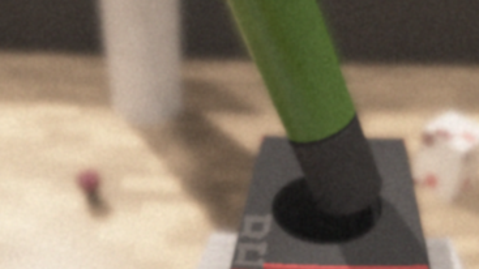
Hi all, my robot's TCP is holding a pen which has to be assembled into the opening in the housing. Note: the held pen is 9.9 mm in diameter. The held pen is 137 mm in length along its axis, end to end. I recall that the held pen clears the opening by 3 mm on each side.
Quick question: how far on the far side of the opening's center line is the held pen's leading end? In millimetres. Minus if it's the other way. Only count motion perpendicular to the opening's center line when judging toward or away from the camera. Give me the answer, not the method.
+0.7
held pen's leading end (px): (351, 195)
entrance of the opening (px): (326, 206)
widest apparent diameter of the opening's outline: 110 px
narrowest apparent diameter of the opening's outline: 71 px
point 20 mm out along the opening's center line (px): (328, 83)
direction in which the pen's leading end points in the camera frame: [0.32, 0.88, 0.35]
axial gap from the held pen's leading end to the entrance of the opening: 1.5 mm
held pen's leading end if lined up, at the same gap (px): (326, 198)
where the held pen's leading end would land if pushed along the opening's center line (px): (351, 203)
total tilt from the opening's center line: 20°
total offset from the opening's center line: 3.6 mm
